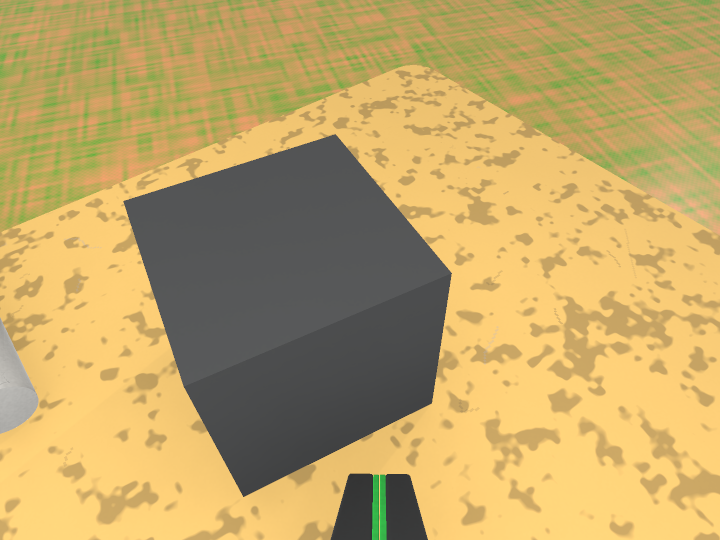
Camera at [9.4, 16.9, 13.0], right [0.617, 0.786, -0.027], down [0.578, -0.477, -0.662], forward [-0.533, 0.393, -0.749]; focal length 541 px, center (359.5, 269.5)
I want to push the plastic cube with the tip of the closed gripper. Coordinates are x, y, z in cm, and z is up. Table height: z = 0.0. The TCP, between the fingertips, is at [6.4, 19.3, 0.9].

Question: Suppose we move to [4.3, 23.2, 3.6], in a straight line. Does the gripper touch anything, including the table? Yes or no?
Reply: Yes

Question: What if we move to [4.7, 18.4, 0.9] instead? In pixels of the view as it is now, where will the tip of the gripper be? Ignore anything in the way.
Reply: [301, 473]

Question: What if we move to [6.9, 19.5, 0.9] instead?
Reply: [398, 524]

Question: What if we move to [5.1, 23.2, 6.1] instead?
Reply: [499, 218]

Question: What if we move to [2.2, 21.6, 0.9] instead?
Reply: [345, 331]
